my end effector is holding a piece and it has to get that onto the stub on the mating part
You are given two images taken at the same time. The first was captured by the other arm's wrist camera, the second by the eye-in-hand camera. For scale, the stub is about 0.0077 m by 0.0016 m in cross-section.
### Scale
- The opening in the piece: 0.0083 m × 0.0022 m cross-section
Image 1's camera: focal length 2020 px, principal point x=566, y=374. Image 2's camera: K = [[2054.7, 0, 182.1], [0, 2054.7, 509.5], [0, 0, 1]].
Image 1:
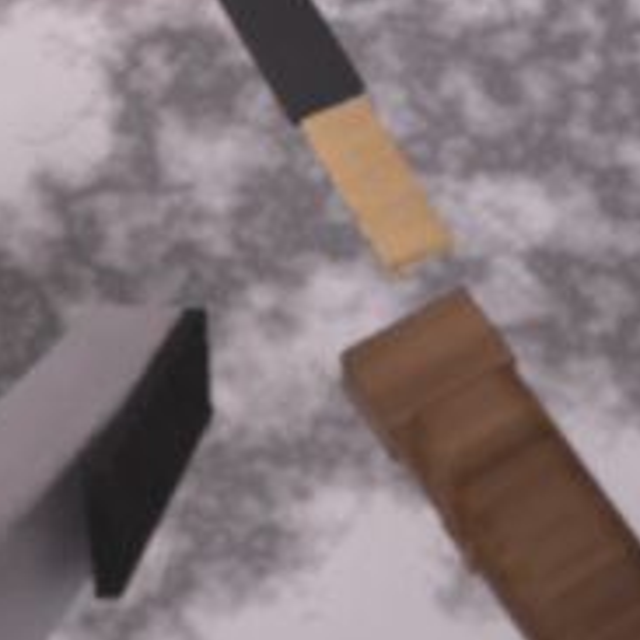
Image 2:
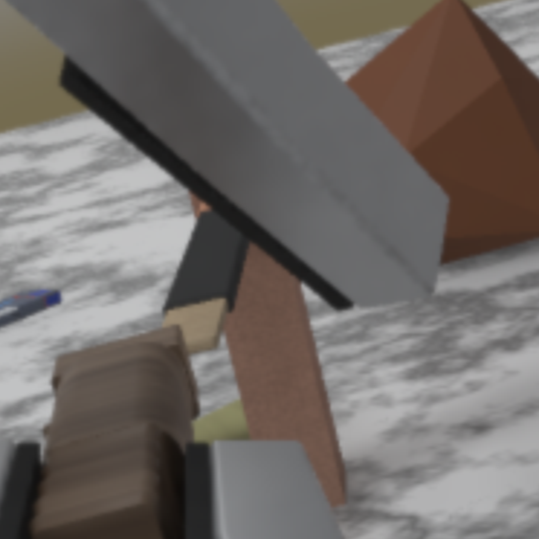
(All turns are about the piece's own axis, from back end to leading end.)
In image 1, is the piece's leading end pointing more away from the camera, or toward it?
away
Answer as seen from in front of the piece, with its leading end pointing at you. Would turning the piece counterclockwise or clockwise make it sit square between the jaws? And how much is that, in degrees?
counterclockwise, 15°
